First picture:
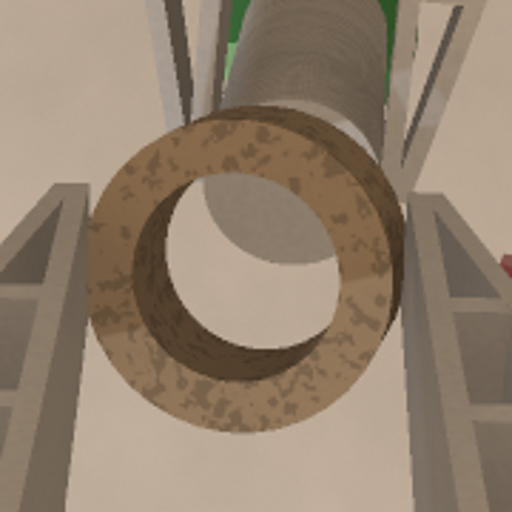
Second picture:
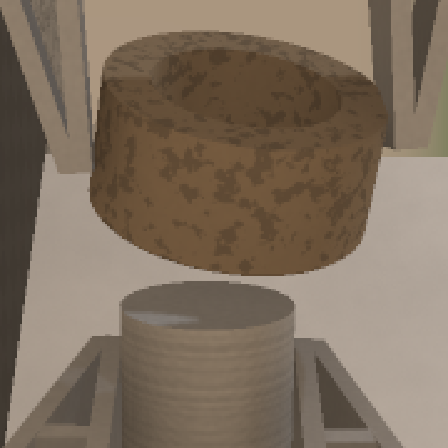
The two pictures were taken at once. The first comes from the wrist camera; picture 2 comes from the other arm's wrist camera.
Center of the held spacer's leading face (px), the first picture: (262, 252)
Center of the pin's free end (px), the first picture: (291, 183)
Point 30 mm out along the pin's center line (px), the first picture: (269, 323)
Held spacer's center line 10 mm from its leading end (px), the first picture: (241, 272)
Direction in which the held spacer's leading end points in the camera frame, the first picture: [0.22, -0.16, 0.96]
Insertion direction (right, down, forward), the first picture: [0.10, -0.41, 0.91]
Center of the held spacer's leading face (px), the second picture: (227, 208)
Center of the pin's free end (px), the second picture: (207, 304)
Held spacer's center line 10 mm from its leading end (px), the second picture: (242, 115)
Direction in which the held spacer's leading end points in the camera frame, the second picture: [-0.14, 0.84, 0.52]
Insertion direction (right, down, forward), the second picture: [-0.01, 0.95, 0.31]
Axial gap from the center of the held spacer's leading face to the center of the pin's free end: 9 mm
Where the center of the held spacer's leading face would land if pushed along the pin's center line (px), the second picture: (226, 294)
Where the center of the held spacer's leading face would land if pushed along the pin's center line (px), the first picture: (268, 214)
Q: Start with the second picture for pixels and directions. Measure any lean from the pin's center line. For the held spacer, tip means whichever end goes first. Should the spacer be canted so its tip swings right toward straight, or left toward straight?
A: Right
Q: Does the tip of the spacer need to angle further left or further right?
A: Further right
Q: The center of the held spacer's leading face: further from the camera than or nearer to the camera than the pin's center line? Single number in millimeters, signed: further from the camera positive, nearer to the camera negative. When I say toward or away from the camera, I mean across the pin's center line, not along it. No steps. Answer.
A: 3
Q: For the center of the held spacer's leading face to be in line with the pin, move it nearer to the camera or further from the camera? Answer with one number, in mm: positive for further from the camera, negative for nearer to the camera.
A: -3
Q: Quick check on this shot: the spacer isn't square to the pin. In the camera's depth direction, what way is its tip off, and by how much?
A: Away from the camera, 14°
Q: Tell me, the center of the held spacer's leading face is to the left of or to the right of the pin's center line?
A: Right
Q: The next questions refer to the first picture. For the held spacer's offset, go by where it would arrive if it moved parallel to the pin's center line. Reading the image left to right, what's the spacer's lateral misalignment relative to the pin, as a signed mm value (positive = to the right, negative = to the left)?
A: -2 mm
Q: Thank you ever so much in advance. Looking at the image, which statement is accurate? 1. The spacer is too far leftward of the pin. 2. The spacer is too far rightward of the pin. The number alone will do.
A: 1
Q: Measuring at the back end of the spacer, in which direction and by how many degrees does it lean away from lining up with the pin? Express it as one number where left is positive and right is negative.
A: +9°
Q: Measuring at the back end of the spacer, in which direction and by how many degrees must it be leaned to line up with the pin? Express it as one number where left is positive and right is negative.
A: -9°
